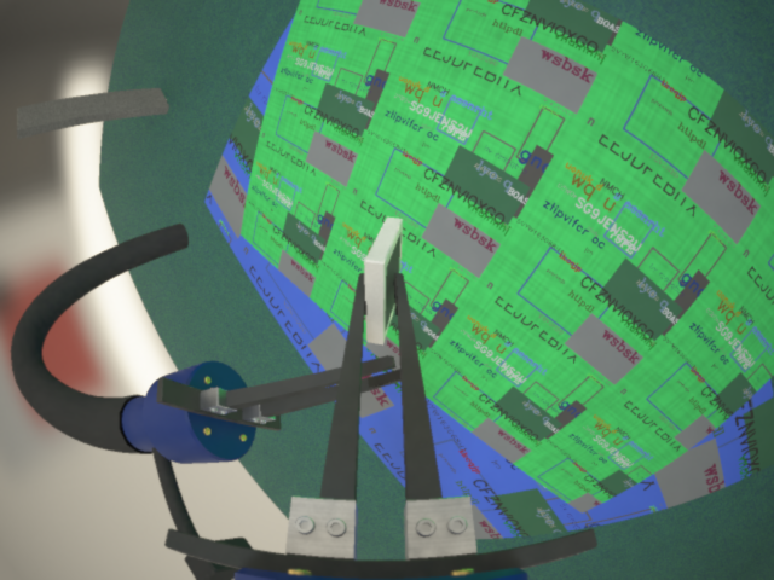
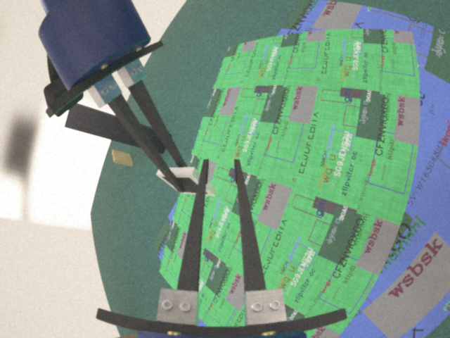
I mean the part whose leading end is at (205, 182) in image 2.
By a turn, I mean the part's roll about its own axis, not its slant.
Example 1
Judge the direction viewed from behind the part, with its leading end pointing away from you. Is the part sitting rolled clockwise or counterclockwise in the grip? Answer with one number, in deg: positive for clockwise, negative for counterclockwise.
13
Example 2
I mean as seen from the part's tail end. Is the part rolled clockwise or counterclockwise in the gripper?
clockwise
